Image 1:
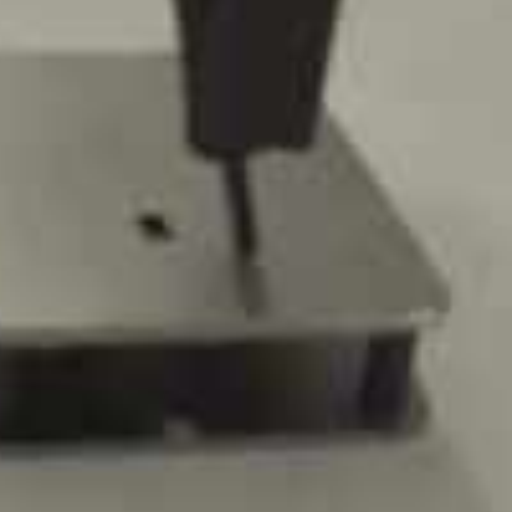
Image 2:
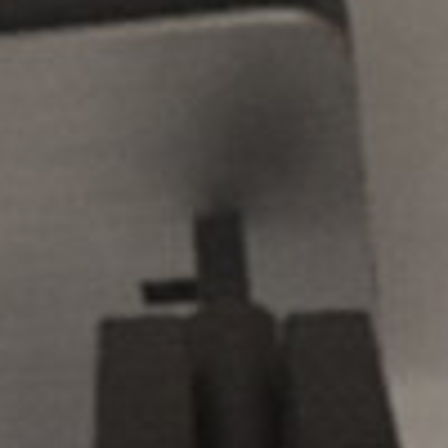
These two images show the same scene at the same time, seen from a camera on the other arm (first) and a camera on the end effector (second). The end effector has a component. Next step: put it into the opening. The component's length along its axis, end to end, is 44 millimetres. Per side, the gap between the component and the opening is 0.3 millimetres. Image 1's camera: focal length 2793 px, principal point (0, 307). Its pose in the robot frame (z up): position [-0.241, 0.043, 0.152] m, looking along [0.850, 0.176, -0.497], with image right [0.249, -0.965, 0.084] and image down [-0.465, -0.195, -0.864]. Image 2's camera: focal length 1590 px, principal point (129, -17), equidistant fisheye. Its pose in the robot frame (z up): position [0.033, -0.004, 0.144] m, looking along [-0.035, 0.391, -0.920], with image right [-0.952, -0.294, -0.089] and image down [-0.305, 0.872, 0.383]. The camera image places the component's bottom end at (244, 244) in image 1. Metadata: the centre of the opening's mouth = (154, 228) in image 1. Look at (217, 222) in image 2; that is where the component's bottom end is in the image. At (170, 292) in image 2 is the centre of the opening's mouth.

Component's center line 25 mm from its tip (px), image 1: (214, 40)
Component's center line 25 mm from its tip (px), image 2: (238, 437)
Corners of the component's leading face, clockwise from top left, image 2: (191, 217), (241, 211), (243, 226), (193, 232)
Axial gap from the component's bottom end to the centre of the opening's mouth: 1.0 mm
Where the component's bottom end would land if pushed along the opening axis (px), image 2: (217, 216)
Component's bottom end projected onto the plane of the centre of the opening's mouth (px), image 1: (243, 252)
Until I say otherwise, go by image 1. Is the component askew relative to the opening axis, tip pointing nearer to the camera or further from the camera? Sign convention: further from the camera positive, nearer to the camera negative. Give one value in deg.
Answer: 9
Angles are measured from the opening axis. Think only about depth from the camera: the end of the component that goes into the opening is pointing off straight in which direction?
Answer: Away from the camera
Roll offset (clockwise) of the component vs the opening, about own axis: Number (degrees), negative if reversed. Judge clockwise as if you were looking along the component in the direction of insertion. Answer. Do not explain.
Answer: 2
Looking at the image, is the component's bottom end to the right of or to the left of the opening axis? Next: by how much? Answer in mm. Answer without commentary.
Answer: Right, 9.5 mm
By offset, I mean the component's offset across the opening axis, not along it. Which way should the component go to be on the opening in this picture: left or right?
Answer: left
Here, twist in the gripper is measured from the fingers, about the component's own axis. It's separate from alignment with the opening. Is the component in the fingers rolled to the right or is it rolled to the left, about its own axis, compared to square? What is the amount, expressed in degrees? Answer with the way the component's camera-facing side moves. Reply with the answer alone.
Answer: Right, 6°
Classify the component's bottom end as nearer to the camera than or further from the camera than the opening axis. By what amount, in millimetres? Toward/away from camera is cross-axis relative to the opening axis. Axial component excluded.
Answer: Nearer, 2.8 mm
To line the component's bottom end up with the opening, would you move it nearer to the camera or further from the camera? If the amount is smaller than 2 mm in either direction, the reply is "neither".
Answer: Further
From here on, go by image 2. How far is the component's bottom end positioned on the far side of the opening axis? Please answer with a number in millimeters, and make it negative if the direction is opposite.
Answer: -9.1
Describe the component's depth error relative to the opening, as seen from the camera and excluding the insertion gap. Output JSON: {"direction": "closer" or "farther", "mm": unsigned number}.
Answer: {"direction": "closer", "mm": 9.1}
